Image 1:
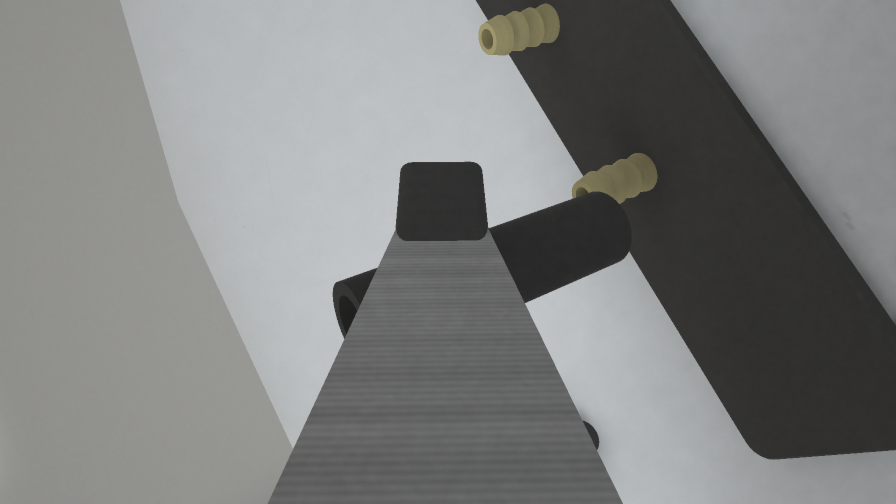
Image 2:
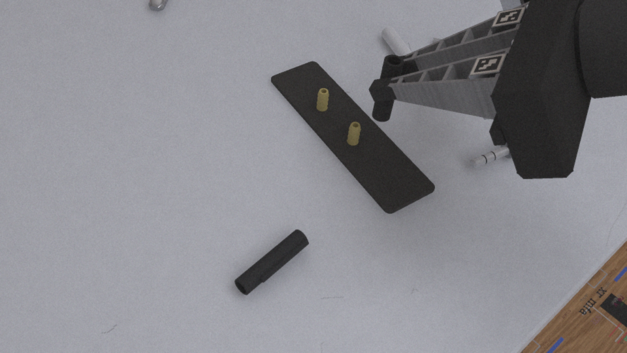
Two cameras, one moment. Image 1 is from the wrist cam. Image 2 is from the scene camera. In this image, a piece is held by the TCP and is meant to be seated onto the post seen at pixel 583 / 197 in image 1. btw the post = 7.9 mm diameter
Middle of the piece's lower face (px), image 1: (603, 227)
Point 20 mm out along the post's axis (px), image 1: (496, 234)
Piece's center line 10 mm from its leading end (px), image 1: (556, 246)
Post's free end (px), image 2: (355, 125)
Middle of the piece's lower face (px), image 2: (380, 116)
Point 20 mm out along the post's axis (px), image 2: (359, 103)
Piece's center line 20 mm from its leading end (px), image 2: (386, 91)
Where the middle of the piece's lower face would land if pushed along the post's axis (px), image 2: (378, 126)
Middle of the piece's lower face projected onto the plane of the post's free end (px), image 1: (646, 207)

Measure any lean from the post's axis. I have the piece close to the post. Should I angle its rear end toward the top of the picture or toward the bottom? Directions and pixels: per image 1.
Bottom

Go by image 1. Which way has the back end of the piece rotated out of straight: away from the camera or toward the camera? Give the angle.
Toward the camera, 3°

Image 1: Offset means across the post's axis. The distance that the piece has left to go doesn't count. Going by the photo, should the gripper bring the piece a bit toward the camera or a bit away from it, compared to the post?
A bit away from the camera, 14 mm.

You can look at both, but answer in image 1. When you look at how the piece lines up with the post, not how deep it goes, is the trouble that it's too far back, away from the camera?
No

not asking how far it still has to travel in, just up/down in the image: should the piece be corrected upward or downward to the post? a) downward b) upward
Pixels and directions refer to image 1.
b

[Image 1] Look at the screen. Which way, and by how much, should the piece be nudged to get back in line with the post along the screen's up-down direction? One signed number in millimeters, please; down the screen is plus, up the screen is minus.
-6 mm
